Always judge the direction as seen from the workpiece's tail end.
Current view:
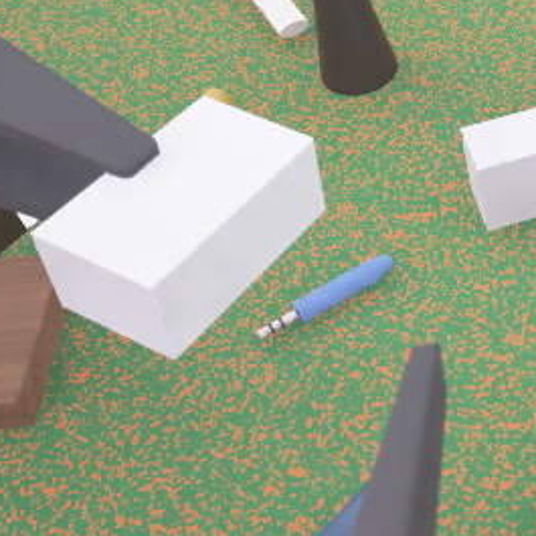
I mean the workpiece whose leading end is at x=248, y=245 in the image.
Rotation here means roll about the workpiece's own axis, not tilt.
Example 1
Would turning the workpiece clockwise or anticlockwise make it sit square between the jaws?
clockwise
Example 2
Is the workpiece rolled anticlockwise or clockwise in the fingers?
anticlockwise
